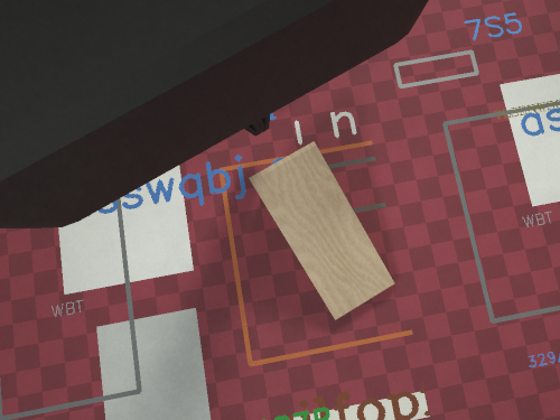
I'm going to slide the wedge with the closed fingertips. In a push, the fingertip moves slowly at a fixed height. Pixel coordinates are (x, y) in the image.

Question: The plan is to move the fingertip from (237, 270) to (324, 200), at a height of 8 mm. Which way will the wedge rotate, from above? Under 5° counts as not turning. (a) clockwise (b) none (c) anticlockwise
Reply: a
